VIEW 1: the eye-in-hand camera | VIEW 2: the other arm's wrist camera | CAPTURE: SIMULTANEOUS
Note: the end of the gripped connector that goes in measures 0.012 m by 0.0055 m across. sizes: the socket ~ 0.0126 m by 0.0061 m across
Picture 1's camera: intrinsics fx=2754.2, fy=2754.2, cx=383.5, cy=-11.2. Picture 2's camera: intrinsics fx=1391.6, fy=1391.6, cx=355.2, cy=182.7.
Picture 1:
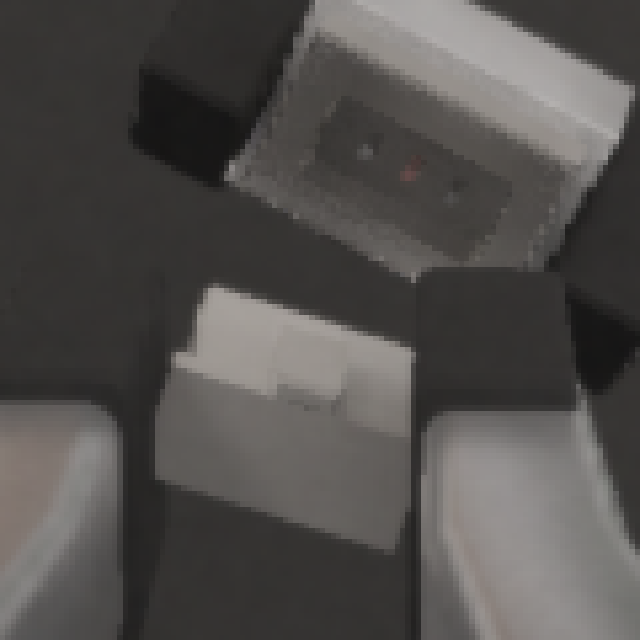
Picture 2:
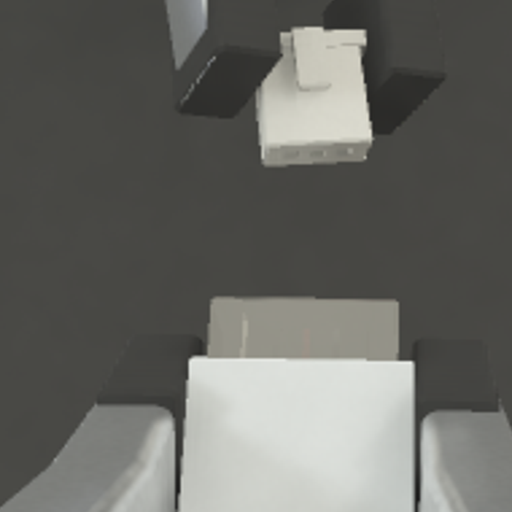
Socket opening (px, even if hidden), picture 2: [307, 316]
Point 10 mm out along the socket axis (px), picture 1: [381, 216]
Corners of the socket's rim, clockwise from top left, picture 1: [337, 90], [517, 185], [472, 269], [294, 174]
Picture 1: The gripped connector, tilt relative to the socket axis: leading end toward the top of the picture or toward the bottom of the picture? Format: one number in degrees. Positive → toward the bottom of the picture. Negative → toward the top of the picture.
-4
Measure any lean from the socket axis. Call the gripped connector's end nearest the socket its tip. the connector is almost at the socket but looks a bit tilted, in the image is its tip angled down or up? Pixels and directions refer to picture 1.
its tip is angled up.
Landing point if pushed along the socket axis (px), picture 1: [356, 267]
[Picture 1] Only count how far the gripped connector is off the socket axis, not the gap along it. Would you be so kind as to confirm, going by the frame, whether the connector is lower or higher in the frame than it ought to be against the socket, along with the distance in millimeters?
Lower, 6 mm
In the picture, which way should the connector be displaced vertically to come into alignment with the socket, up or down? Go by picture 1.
Up
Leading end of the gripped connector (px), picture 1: [297, 360]
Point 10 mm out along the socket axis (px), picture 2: [310, 224]
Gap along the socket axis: 21 mm
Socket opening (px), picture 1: [405, 180]
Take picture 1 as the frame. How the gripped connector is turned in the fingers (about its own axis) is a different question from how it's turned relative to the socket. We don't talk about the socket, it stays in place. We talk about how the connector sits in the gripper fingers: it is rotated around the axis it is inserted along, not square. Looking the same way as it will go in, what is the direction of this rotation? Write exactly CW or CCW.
CW
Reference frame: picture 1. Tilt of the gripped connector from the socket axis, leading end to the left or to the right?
Left
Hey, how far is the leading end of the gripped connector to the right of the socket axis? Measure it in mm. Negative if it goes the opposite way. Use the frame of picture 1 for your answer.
-3
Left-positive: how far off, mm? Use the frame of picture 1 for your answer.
3 mm
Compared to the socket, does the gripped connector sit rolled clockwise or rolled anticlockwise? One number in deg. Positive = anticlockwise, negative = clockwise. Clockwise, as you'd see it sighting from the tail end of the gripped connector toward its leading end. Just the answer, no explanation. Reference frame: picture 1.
8
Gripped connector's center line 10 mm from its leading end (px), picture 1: [287, 428]
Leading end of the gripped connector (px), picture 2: [317, 153]
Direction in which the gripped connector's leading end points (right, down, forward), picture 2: [0.12, 0.90, -0.41]
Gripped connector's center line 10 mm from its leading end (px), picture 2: [307, 76]
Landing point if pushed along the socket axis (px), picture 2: [311, 335]
